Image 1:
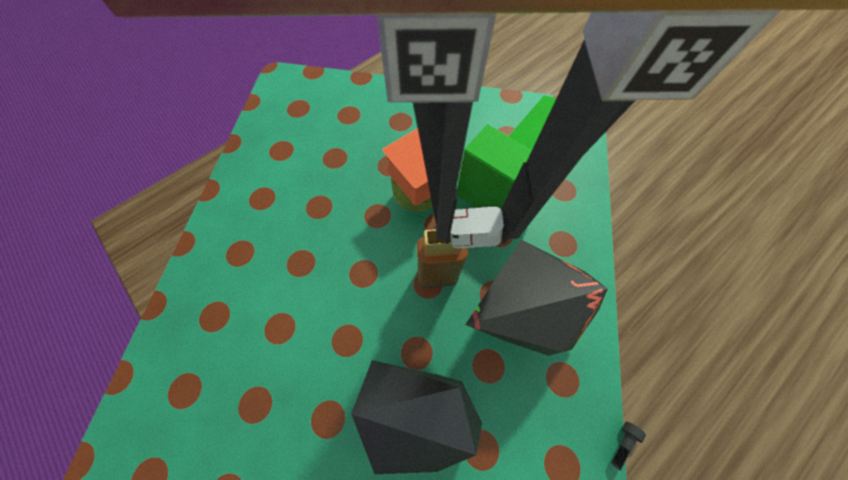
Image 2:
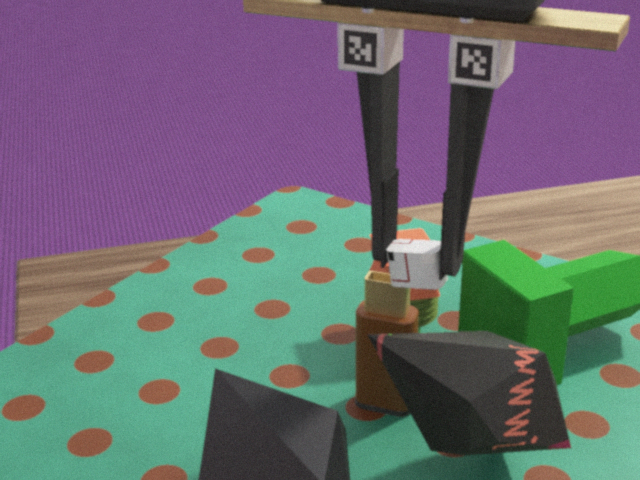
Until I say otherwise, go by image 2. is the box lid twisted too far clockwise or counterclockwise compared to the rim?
clockwise

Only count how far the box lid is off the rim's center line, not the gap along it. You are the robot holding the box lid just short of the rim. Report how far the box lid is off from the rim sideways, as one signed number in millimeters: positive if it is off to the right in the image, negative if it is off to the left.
+12.4 mm

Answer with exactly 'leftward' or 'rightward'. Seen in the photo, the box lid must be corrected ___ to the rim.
leftward

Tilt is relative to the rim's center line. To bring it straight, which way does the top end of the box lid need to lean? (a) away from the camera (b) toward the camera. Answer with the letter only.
b

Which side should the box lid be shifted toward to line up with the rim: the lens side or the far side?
the far side

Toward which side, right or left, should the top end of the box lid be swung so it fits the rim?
right

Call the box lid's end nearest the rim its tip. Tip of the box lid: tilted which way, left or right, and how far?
9° to the right
